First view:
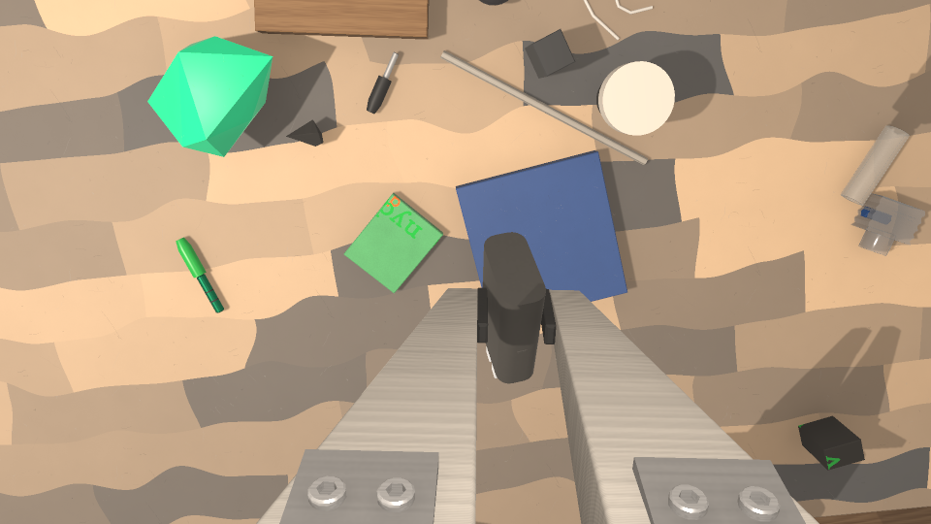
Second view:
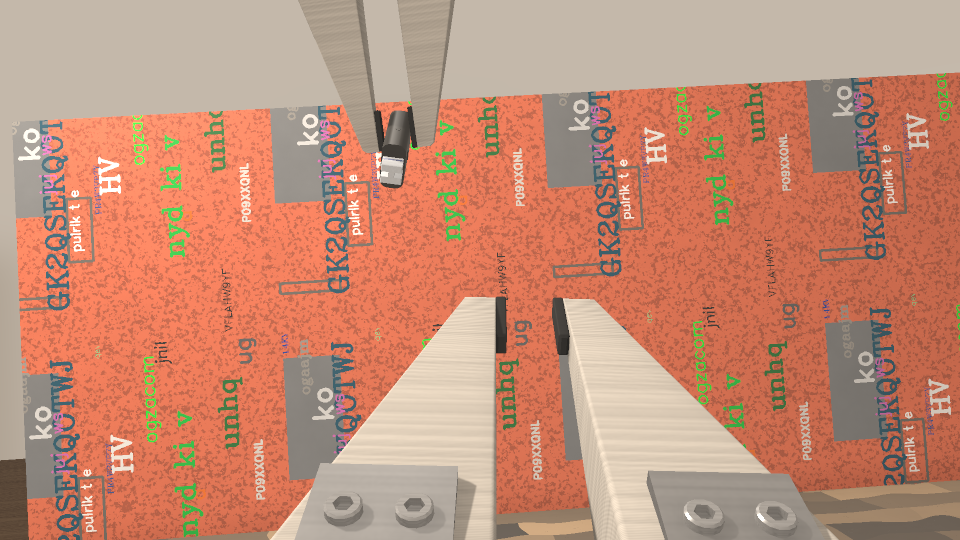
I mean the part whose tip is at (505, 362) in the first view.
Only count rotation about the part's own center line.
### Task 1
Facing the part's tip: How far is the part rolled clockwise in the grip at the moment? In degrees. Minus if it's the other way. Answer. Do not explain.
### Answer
16
